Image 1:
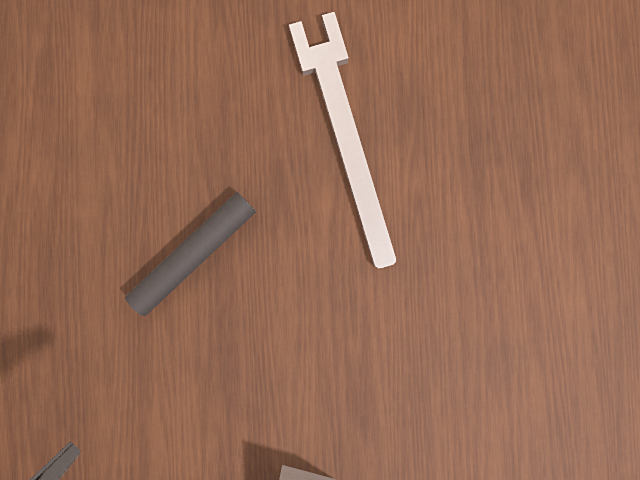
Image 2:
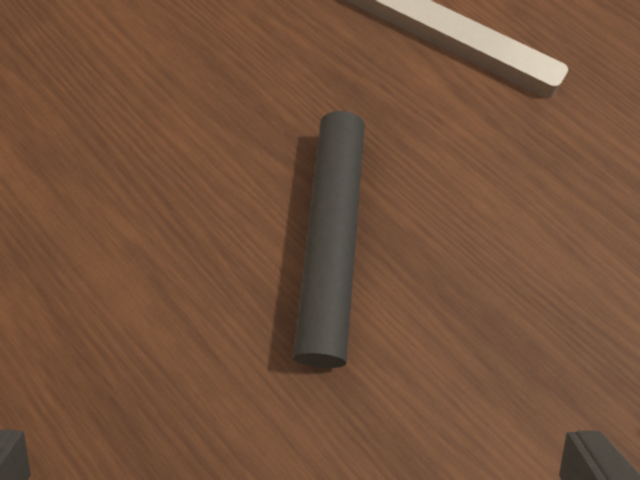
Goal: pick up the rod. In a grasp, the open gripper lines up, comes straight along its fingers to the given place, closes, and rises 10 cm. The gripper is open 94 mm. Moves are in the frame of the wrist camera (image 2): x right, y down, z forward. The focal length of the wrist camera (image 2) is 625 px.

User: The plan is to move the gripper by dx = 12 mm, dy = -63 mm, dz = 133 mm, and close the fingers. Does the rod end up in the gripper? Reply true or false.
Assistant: true

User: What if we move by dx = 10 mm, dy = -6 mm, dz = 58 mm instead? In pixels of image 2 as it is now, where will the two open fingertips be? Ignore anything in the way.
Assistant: (166, 356) and (514, 358)

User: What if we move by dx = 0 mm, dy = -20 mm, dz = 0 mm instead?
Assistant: (28, 336) and (561, 340)

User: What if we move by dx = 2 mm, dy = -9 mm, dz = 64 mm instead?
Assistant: (144, 340) and (482, 342)

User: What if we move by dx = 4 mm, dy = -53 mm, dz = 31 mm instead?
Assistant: (110, 166) and (526, 172)
